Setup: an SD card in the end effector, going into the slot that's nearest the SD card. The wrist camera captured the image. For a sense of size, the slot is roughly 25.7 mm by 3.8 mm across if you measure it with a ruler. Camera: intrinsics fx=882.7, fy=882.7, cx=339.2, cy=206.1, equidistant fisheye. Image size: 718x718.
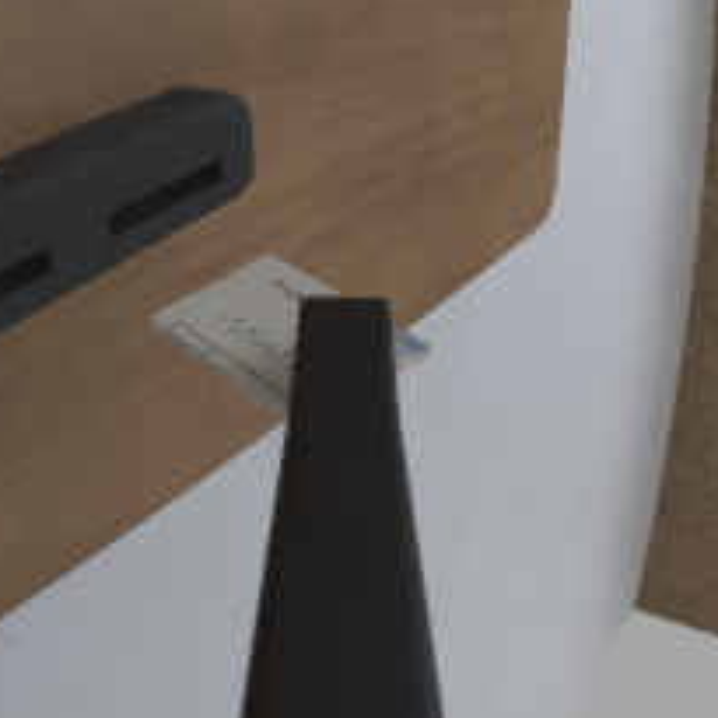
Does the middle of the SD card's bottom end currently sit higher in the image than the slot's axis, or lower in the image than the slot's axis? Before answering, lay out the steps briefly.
Leading end at [212, 287], slot at [168, 198]
Gap along the axis ≈ 12.1 mm
Pushed straight in, it lands at [156, 268]
Its miss has a component of 71.4 px toward the bottom of the picture
Scale that way ≈ 6.31 px/mm
Offset = 71.4 / 6.31 = 11.3 mm
So: lower

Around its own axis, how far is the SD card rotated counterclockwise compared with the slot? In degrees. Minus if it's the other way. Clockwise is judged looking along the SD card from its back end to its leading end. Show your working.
Across its leading end, its midline runs from [151, 321] to [267, 257]
Matched to the slot, that would run from [151, 320] to [267, 258]
So it's rolled about 1° counterclockwise
So: +1

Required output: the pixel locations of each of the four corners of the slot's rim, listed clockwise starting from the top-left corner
[107, 217], [220, 159], [222, 181], [111, 240]

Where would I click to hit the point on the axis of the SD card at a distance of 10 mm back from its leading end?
[259, 318]

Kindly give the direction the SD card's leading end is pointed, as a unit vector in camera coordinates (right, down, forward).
[-0.76, -0.39, 0.52]

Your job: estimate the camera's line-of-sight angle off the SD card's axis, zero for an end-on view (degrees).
54

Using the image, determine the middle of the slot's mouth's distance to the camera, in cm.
14.0 cm

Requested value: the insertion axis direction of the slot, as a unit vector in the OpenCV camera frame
[-0.83, -0.20, 0.52]

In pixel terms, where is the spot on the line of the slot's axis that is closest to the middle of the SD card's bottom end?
[226, 213]

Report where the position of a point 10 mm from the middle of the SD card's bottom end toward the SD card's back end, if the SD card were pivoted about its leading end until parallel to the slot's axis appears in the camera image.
[264, 305]
